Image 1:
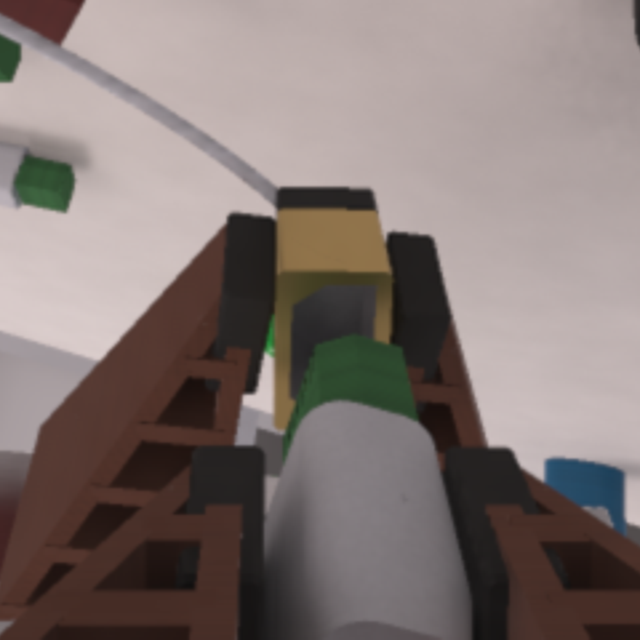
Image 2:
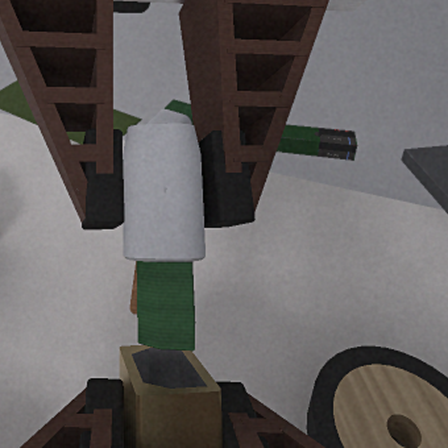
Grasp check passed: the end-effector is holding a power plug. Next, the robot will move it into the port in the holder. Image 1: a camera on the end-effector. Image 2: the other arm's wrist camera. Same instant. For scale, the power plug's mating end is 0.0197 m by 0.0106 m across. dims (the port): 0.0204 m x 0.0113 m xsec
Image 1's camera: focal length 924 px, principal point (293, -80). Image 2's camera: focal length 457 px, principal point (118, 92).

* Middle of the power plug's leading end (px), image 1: (337, 401)
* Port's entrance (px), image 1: (332, 352)
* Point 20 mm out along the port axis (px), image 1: (343, 467)
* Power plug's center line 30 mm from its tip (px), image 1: (360, 607)
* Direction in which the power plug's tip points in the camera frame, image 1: [-0.03, -0.16, 0.99]
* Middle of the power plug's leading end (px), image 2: (168, 334)
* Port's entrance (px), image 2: (164, 365)
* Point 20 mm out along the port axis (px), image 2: (162, 261)
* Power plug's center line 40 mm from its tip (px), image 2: (162, 136)
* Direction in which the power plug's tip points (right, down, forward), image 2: [0.01, 0.97, -0.24]
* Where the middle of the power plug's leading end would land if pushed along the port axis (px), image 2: (169, 370)
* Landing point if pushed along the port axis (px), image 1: (334, 367)

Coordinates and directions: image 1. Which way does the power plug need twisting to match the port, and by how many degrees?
Counterclockwise, 16.8°

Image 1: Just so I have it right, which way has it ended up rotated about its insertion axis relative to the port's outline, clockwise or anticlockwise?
Clockwise

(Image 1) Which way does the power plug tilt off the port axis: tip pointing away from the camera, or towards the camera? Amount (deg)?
Away, 2.7°

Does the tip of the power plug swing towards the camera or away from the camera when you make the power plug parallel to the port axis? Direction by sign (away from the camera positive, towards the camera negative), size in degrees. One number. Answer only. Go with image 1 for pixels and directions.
-2.7

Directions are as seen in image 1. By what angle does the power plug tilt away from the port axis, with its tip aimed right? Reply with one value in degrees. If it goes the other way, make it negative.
-0.5

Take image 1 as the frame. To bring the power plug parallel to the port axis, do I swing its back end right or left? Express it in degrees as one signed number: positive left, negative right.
0.5

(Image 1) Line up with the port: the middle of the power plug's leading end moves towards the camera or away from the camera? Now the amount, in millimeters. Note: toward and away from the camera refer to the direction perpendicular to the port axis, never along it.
Towards, 2.3 mm

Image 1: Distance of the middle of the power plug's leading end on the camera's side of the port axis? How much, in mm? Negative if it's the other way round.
-2.3

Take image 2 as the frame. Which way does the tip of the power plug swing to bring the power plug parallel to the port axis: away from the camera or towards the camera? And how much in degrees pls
Away, 2.7°

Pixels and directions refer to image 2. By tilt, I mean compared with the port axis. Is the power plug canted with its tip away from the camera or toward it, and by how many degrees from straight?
Tip toward the camera, 2.7°
